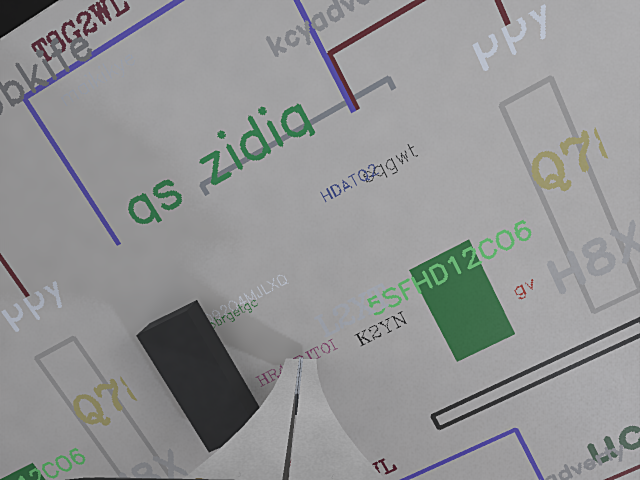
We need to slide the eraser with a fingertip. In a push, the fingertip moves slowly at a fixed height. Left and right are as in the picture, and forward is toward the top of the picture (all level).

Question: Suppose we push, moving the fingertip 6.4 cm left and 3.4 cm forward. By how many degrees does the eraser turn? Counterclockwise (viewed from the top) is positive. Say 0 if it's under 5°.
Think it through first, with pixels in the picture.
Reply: The push goes from [301, 367] to [143, 289].
In the picture, it goes mostly left.
The center of mass is at [202, 376].
The push's line passes above the center of mass.
Pushing left, above the center of mass, turns it counterclockwise.
Answer: 21

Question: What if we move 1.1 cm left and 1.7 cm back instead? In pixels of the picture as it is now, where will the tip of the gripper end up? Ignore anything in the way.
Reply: [276, 403]
